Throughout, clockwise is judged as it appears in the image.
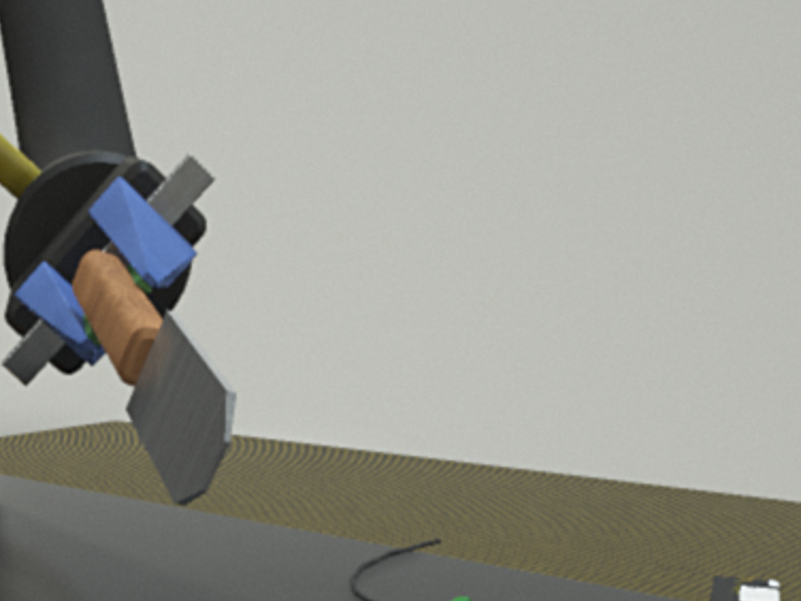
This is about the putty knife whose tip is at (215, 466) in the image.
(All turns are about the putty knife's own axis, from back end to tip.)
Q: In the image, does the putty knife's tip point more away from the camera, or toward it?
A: toward

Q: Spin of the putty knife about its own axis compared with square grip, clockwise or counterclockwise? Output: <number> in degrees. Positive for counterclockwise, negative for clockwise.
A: 22.5

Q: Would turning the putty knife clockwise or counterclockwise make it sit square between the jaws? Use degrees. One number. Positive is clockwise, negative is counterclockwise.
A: 22.5
